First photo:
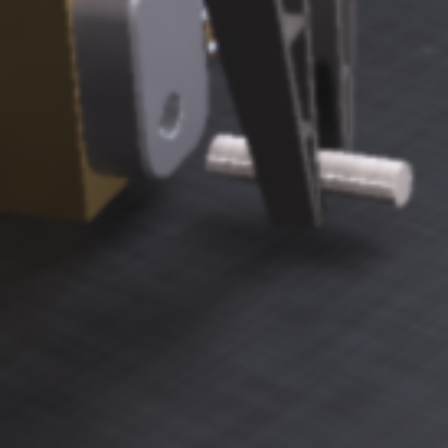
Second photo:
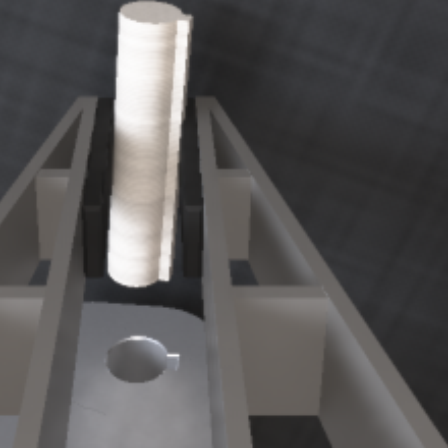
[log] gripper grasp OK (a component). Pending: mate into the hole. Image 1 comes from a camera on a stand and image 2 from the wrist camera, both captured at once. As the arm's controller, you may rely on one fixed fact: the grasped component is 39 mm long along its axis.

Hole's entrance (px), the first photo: (172,114)
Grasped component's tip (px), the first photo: (218,156)
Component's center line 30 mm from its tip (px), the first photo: (357,177)
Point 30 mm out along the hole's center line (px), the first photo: (314,131)
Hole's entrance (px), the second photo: (137,359)
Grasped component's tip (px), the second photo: (135,268)
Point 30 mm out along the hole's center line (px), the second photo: (134,168)
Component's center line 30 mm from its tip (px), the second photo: (146,79)
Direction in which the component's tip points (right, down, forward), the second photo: [-0.06, 0.93, 0.37]
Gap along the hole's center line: 8.6 mm
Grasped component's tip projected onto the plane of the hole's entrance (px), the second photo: (136,317)
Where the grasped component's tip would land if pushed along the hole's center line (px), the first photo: (178,151)
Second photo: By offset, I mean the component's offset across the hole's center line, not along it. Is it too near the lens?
No
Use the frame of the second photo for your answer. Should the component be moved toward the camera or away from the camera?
toward the camera
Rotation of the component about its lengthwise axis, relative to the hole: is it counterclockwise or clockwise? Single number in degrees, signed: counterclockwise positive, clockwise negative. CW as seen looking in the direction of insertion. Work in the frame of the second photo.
-10.4
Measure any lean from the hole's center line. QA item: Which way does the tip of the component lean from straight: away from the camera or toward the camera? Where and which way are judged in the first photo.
The tip leans 3.2° away from the camera.
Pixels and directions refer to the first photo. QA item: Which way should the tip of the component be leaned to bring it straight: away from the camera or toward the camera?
The tip should be leaned 3.2° toward the camera.
